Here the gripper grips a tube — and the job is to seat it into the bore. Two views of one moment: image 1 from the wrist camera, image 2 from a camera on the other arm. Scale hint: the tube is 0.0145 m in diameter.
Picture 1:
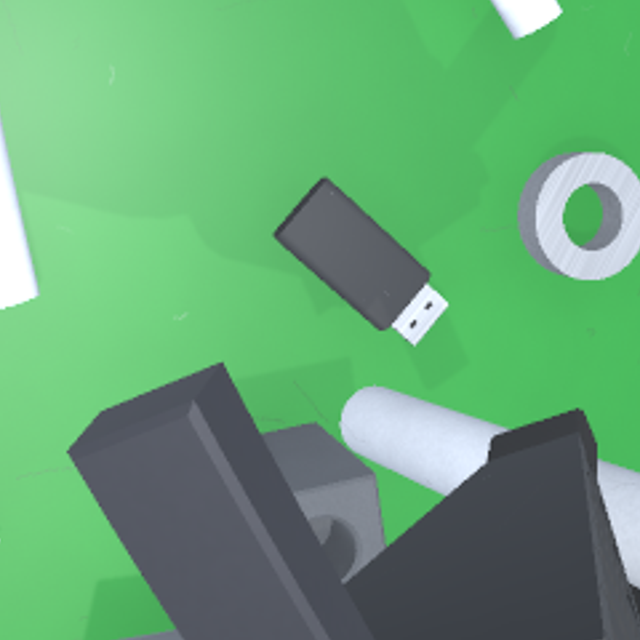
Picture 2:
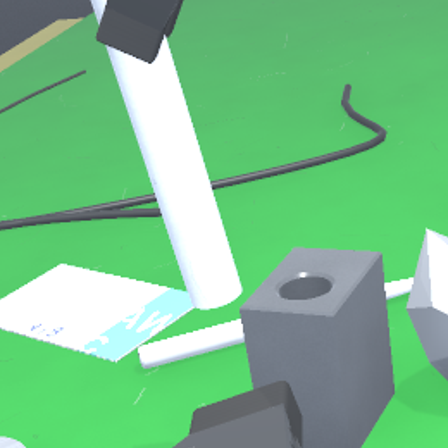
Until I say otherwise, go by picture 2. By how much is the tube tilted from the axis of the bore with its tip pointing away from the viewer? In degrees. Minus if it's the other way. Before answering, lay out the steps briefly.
If it were straight, the tube would be seen about 64° from end-on
It's seen about 66° from end-on
Its tail end leans 66 - 64 = 2° away from the viewer, so its tip points toward the viewer
So: -2
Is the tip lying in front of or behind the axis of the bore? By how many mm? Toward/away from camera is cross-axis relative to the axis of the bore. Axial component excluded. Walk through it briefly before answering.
Picture 2: tip at (216, 295), bore at (305, 285)
Picture 1: tip at (373, 421), bore at (323, 554)
Let g be the gap along the axis, d the offset away from picture 2's camera, and s the offset to the right in picture 2
s ≈ -25.1 mm
In picture 2 it looks 0.7 mm out along the axis: 0.9 g + 0.44 d + 0.02 s = 0.7
In picture 1 it looks -14.4 mm out along the axis: 0.42 g + 0.91 d + 0.02 s = -14.4
Solving: g = 11.4 mm, d = -20.5 mm
So: In front, 20.5 mm
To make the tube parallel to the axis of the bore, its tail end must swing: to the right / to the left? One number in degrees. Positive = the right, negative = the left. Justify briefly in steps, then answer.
Tip at (216, 295)
50 mm back along its center line: (161, 120)
If it were straight, that would be at (183, 116)
The difference has a component of 23.0 px to the left
At about 4.0 px/mm, that's 23.0 / 4.0 = 5.8 mm
Its tail end leans asin(5.8 / 50) = 7° that way, so its tip points to the right
So: +7
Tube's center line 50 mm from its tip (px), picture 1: (498, 472)
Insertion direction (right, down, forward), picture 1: [-0.44, -0.25, 0.86]
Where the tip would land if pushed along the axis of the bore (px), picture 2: (223, 332)
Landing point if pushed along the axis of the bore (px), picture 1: (356, 409)
